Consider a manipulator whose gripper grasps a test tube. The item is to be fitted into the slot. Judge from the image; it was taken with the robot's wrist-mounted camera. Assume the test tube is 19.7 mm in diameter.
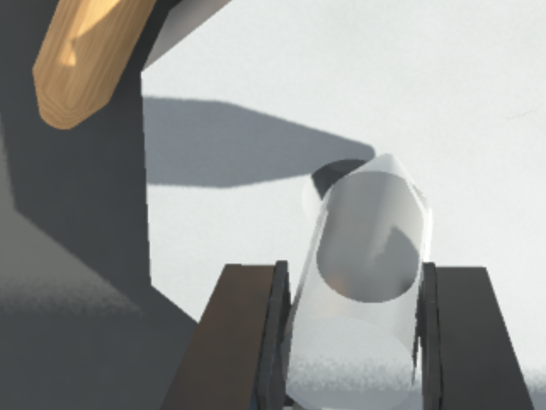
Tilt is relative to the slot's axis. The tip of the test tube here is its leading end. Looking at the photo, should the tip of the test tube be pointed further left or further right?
It should be pointed further left.
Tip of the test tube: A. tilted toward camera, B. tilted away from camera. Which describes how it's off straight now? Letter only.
B
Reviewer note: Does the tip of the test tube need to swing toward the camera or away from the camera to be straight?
The tip needs to swing 2° toward the camera.
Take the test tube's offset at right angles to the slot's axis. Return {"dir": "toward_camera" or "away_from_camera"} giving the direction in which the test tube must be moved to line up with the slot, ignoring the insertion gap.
{"dir": "away_from_camera"}
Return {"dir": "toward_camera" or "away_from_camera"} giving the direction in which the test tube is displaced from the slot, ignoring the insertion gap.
{"dir": "toward_camera"}
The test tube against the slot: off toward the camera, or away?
toward the camera
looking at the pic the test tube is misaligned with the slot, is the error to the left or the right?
to the right
